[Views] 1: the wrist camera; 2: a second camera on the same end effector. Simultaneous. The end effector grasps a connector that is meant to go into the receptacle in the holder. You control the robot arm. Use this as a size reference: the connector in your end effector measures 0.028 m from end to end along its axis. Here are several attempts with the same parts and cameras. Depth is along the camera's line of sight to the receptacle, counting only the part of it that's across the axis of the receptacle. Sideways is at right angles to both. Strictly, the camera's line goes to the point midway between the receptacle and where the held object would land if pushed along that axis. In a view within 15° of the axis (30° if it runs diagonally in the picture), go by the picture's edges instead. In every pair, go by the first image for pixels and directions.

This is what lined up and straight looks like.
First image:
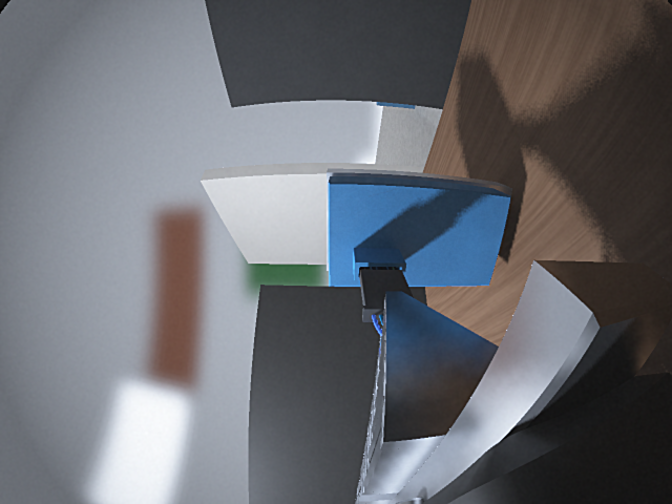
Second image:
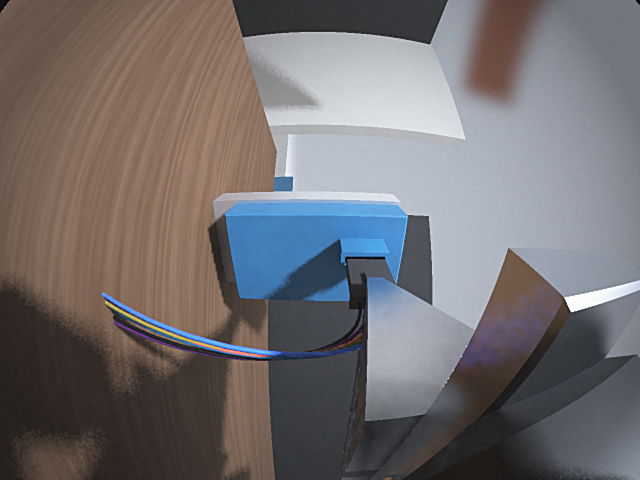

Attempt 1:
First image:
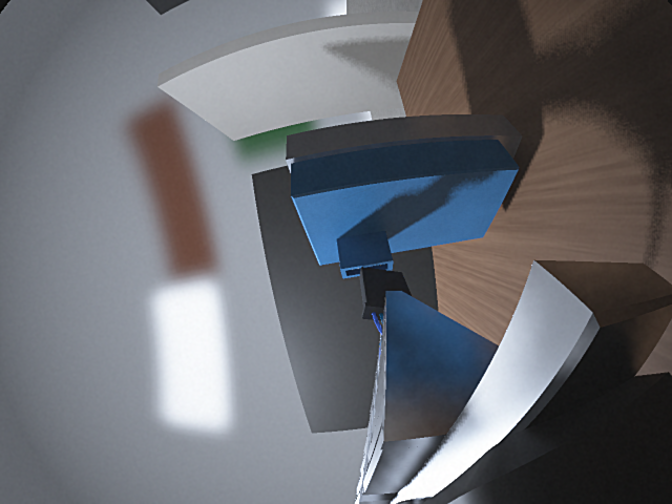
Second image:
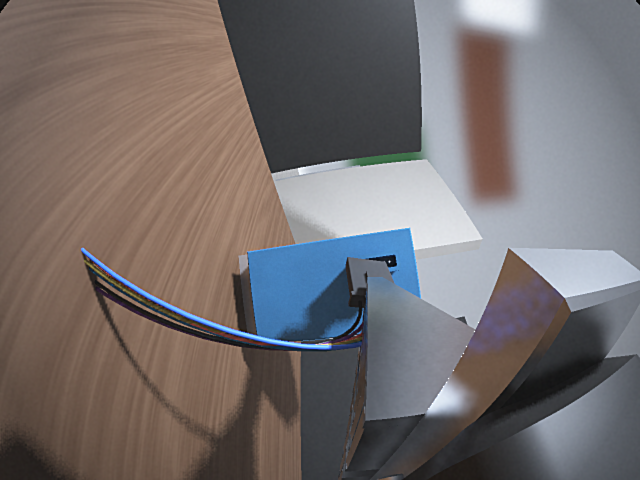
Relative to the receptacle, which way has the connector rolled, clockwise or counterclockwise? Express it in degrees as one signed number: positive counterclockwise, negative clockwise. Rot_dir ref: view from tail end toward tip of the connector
-18
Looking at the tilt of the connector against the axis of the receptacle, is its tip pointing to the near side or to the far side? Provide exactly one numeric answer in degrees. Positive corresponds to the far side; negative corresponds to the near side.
35
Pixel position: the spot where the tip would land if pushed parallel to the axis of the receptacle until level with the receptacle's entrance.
(379, 268)
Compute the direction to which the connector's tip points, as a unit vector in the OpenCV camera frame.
[0.00, -0.45, 0.89]
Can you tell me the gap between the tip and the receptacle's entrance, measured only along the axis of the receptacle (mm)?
3

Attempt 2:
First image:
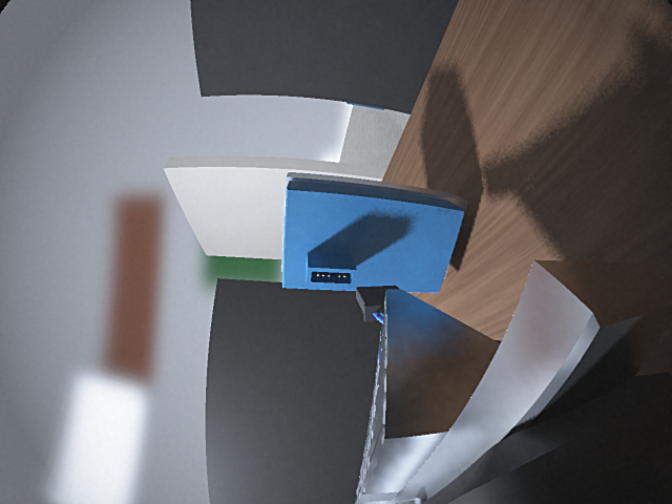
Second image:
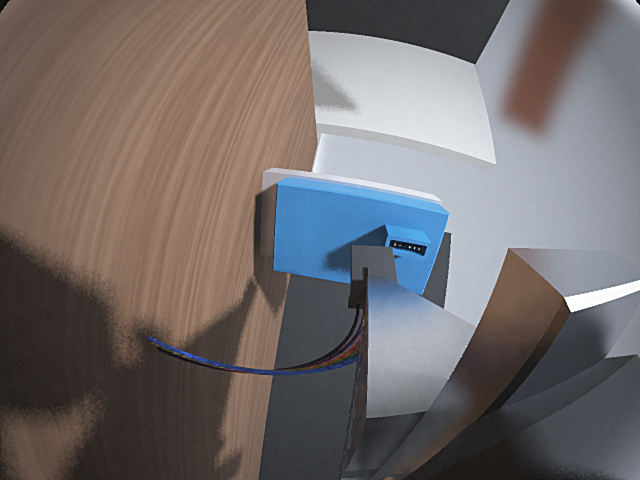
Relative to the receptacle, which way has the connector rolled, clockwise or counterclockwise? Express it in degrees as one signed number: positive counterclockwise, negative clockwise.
6
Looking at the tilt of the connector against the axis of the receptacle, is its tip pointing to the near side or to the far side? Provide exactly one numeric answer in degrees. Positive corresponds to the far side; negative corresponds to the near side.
20
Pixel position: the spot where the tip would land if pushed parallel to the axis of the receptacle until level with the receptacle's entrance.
(371, 280)
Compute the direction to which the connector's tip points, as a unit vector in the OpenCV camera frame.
[-0.07, -0.14, 0.99]
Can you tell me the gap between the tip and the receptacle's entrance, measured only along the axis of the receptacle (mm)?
10

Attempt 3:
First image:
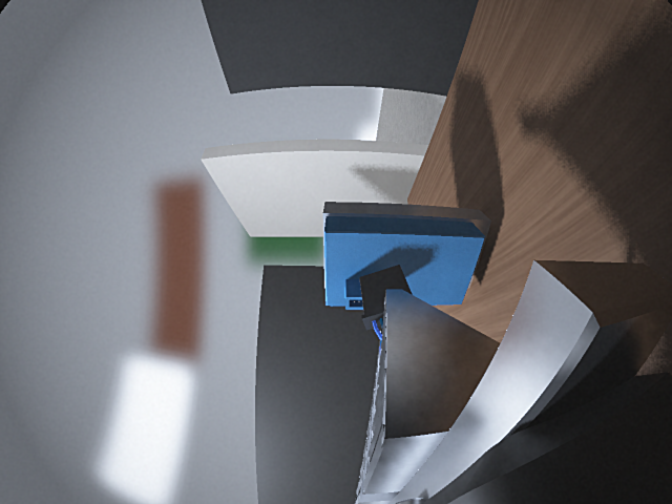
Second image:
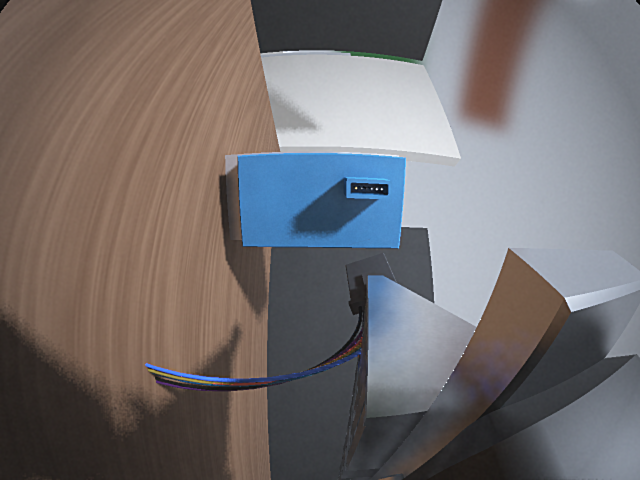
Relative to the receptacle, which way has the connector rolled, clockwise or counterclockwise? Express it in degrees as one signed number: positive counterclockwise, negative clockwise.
21
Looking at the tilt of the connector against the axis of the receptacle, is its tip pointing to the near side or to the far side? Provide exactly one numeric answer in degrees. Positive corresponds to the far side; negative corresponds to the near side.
7
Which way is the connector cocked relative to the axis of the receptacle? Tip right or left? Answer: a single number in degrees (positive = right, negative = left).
-2
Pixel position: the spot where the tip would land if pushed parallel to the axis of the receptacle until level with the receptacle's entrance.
(376, 255)
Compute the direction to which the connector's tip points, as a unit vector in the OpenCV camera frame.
[0.00, -0.45, 0.89]
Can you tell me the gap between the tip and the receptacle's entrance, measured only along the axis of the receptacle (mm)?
16

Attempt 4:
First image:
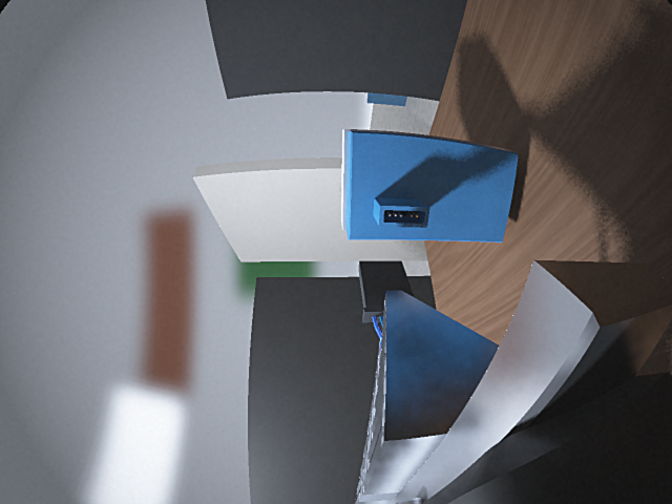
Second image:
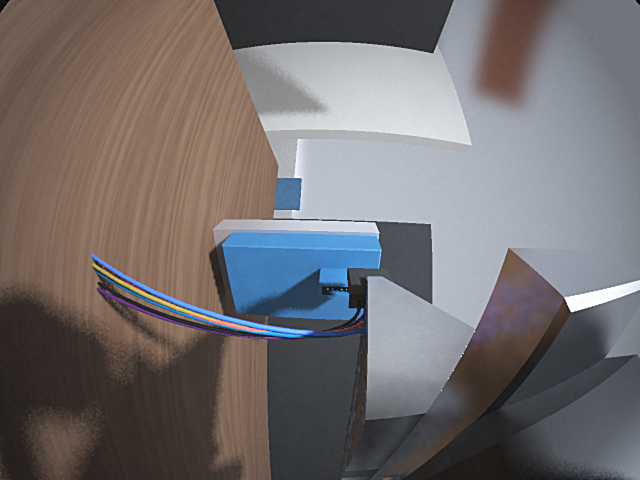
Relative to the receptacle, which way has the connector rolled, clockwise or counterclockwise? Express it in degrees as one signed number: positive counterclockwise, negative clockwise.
0
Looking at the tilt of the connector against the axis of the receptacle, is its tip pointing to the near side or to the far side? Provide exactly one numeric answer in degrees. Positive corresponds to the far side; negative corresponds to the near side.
-9
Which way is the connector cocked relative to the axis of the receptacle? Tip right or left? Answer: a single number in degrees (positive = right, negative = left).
6
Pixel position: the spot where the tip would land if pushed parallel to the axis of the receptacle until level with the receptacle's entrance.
(376, 254)
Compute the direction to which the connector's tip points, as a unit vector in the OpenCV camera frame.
[-0.03, -0.61, 0.79]
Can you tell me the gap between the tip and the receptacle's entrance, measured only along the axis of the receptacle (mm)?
10

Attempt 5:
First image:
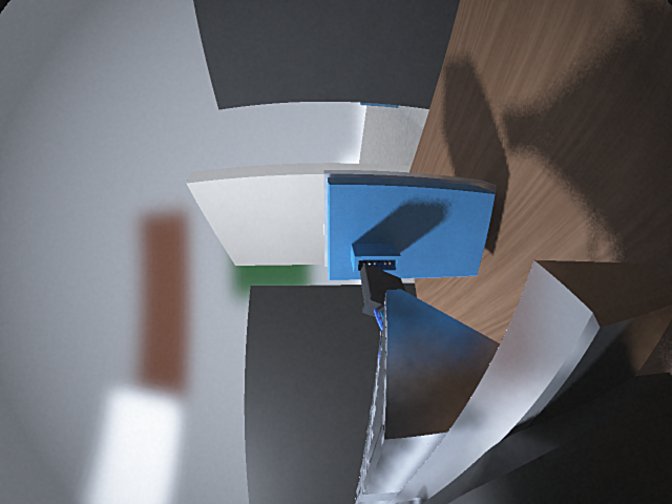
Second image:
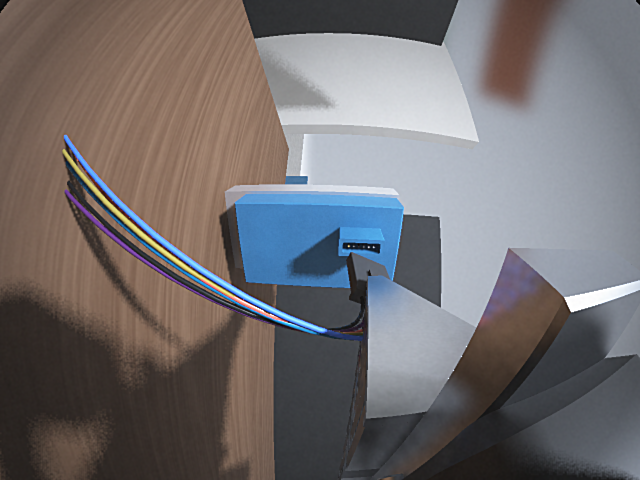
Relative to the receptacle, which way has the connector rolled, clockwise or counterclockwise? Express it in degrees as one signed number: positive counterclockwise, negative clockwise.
-24
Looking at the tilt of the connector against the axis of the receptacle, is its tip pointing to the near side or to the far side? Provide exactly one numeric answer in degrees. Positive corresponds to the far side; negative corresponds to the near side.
2
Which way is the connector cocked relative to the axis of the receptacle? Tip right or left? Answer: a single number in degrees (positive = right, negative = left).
3
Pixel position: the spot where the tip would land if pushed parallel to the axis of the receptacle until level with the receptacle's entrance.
(375, 262)
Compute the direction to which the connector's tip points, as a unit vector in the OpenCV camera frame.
[0.00, -0.44, 0.90]
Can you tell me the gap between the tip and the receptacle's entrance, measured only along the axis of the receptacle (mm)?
12
